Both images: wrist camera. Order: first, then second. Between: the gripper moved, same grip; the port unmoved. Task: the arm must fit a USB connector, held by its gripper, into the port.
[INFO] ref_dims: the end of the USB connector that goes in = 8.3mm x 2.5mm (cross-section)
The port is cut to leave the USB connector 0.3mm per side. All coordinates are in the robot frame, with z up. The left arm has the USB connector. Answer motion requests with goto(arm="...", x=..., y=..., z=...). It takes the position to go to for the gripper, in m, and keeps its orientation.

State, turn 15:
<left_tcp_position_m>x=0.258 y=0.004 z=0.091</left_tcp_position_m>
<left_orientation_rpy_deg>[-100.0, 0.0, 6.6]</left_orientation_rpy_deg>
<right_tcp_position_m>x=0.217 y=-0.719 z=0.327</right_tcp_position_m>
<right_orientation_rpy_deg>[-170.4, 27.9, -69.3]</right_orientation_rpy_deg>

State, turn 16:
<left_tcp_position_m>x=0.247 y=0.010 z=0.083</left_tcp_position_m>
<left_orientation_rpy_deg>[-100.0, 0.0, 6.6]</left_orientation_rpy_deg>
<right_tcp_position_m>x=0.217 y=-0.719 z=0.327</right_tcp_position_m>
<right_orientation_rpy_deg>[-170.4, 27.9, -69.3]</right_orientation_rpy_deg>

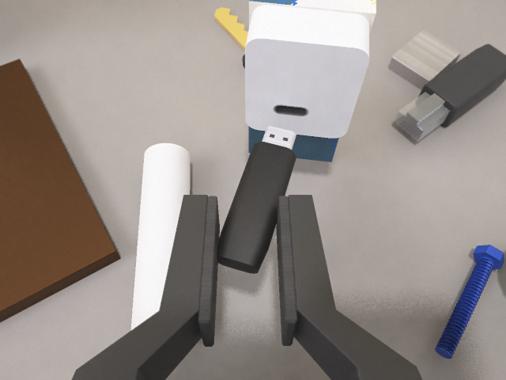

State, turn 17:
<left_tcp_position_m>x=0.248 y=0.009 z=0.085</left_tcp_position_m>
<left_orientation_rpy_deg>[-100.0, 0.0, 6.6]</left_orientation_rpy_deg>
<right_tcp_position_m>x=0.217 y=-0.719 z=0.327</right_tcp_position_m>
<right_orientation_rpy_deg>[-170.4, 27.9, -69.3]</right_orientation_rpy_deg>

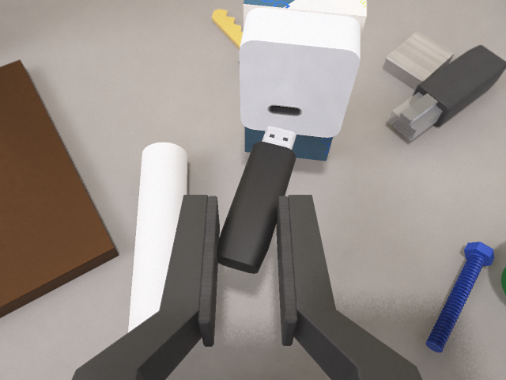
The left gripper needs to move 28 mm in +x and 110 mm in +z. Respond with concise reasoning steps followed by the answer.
Now at x=0.248 y=0.009 z=0.085
Move by x=0.028 y=0.000 z=0.110
x: 0.248 + 0.028 = 0.276
y: 0.009 + 0.000 = 0.009
z: 0.085 + 0.110 = 0.195
Final answer: goto(arm="left", x=0.276, y=0.009, z=0.195)
